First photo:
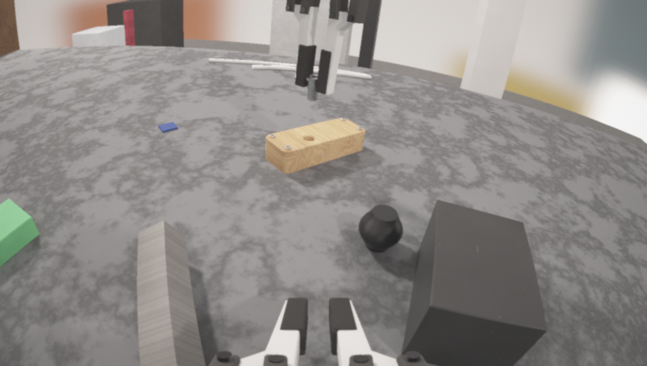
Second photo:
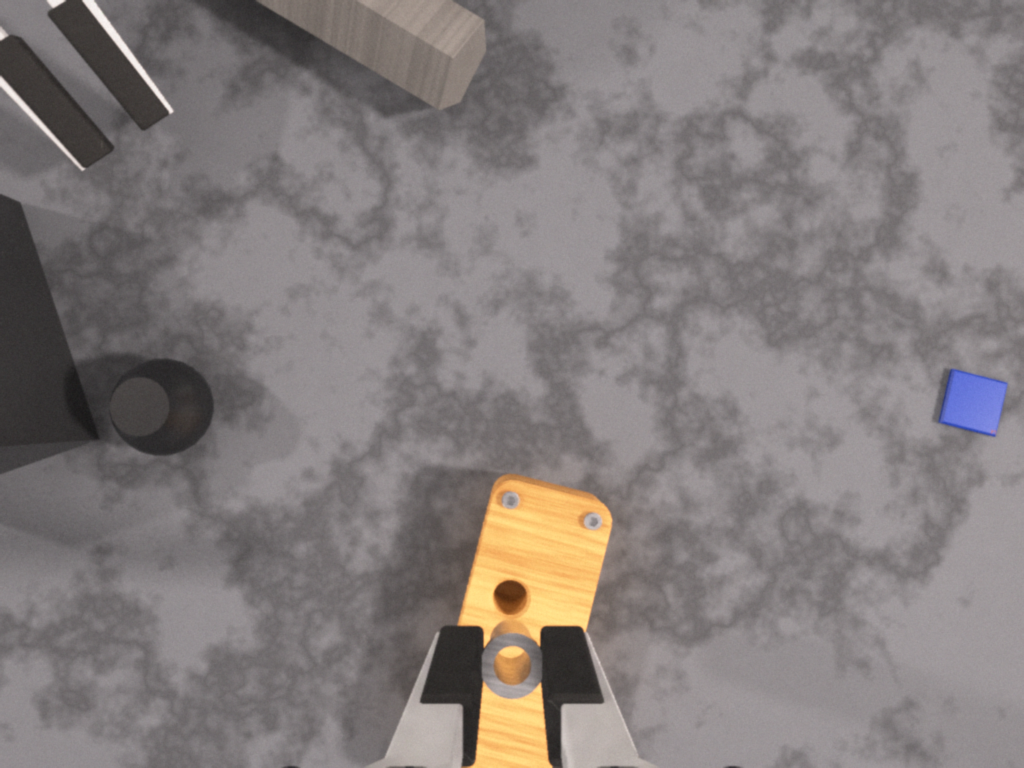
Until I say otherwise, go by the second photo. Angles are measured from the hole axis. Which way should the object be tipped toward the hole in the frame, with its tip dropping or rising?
rising
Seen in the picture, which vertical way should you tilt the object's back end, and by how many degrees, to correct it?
Down, 3.7°
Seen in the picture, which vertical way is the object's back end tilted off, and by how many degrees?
Up, 3.7°
